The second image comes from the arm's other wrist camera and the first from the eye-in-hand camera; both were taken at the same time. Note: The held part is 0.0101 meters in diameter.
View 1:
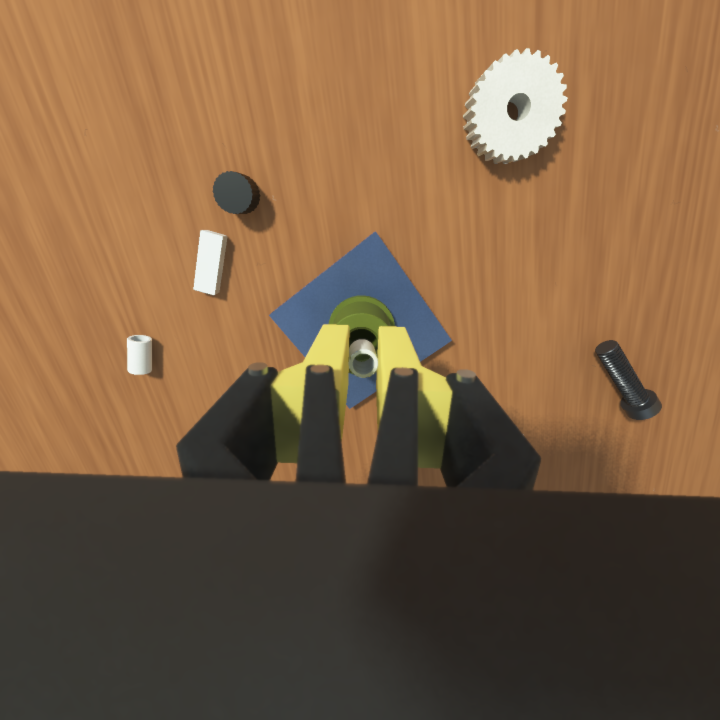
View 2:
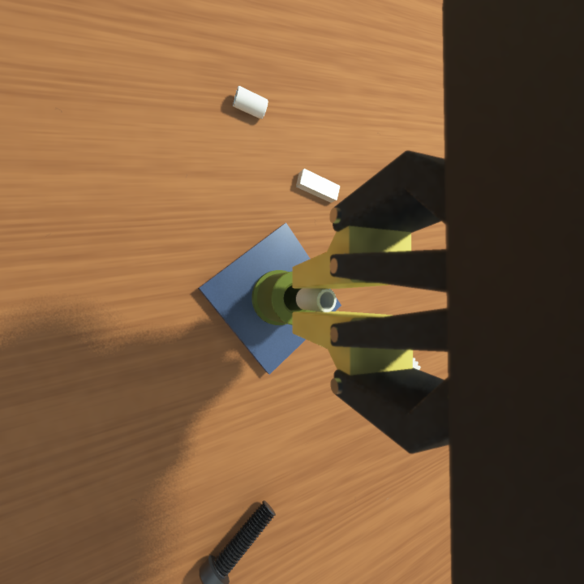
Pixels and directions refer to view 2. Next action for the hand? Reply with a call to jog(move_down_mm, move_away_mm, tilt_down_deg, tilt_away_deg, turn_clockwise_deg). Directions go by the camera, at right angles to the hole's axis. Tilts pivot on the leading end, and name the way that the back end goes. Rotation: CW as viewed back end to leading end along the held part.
jog(-0.2, -0.2, -2, -6, 0)
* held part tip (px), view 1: (361, 352)
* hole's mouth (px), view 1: (361, 345)
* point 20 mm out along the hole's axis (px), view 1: (361, 364)
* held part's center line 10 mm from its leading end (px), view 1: (362, 359)
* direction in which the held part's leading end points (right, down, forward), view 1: [-0.04, -0.26, 0.96]
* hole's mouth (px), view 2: (297, 298)
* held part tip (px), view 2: (305, 298)
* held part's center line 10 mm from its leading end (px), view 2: (318, 299)
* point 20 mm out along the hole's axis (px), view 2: (317, 298)
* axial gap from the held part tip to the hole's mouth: 8.3 mm
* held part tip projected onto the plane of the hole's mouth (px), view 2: (297, 298)
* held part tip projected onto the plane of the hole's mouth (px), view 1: (361, 345)
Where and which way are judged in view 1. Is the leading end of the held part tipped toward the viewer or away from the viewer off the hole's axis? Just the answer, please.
away
